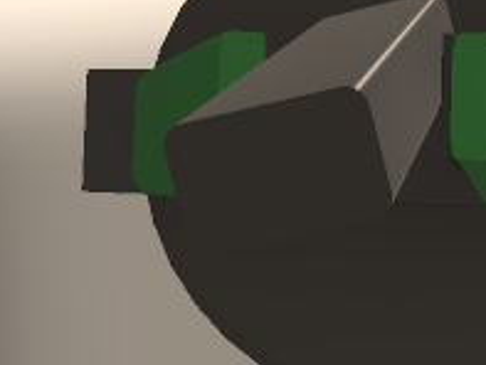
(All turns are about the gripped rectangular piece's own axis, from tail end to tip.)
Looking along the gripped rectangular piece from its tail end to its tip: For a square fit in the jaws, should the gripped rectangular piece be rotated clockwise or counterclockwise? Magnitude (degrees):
14 degrees counterclockwise
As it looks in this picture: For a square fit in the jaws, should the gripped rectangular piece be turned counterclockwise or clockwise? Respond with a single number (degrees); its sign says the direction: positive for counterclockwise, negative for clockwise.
-14
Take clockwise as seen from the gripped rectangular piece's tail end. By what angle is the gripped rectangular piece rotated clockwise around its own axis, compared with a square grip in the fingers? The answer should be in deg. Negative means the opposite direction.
14
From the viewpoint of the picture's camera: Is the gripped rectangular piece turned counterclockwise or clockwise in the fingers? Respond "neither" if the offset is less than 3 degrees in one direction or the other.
Counterclockwise
